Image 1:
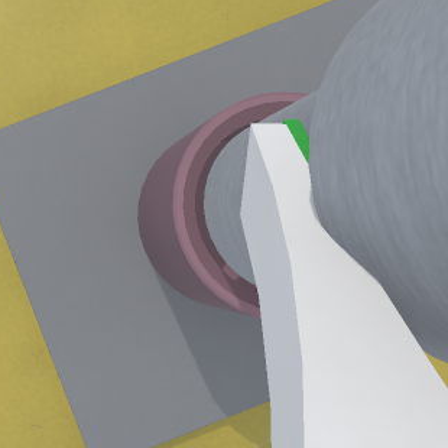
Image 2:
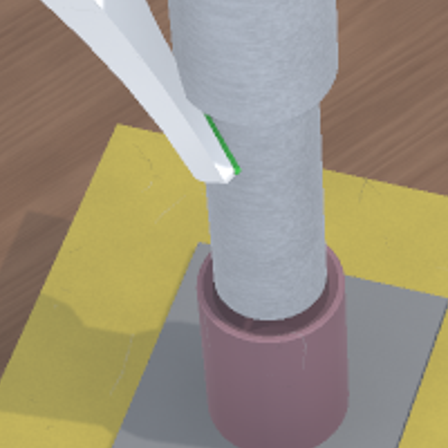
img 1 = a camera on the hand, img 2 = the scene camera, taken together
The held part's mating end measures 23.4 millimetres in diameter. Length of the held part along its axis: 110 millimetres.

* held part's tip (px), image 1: (292, 205)
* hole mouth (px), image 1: (289, 205)
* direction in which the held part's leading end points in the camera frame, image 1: [0.02, 0.14, 0.99]
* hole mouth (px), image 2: (270, 282)
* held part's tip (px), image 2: (270, 275)
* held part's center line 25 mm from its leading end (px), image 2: (265, 198)
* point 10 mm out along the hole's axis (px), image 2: (268, 252)
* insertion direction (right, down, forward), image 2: [0.01, 0.60, 0.80]
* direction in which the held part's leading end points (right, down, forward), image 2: [0.01, 0.60, 0.80]
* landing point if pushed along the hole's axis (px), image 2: (270, 282)
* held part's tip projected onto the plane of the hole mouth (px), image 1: (288, 206)
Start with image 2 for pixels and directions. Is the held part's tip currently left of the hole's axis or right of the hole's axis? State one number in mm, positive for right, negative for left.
0
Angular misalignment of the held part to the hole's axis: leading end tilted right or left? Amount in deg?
0 degrees
